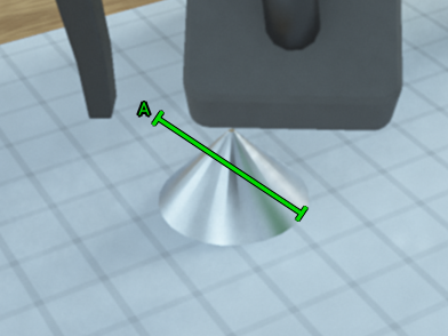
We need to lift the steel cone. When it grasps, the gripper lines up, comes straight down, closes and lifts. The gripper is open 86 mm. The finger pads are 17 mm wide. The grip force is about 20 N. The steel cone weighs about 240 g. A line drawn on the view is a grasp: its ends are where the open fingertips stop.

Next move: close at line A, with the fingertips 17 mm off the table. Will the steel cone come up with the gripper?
No
